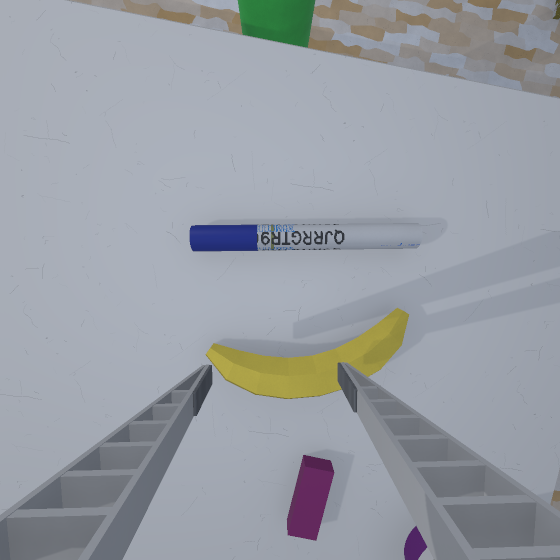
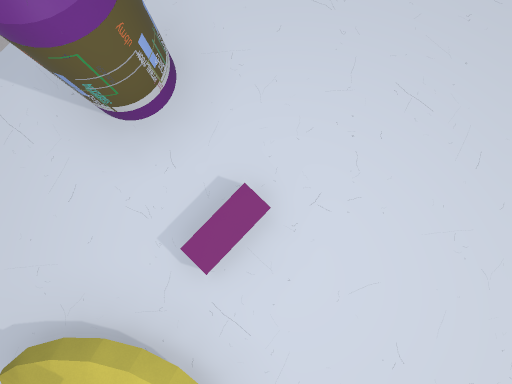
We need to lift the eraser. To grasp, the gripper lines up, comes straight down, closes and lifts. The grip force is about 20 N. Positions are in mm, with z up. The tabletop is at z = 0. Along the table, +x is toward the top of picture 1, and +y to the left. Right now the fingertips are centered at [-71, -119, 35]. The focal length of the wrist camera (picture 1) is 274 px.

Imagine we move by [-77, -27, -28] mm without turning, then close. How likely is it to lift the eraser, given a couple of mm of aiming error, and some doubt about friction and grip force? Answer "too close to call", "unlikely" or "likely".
likely
